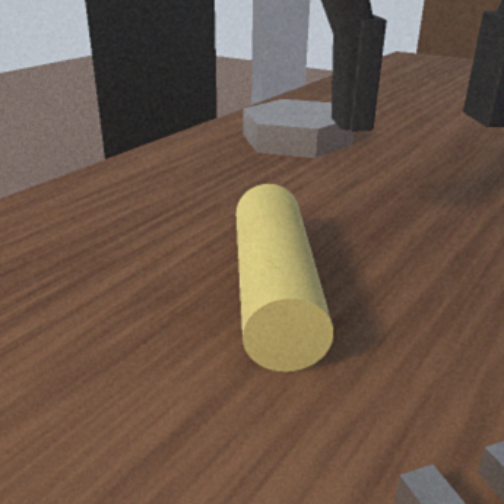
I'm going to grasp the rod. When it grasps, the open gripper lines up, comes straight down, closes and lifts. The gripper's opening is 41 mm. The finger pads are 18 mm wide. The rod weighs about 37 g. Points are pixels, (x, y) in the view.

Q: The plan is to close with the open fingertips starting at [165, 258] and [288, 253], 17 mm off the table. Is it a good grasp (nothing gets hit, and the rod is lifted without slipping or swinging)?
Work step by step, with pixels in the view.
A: Way in: a finger hits the rod at [286, 221].
Answer: No.
